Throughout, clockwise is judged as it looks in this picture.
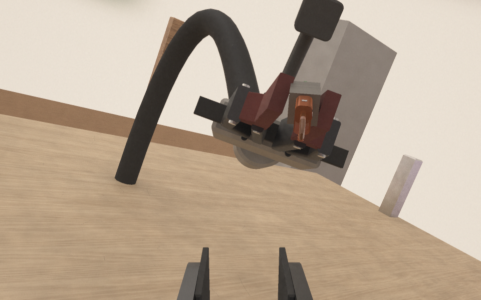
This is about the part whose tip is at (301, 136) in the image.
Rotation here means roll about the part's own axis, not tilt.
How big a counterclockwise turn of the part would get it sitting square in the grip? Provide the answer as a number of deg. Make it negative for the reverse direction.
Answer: -17.2
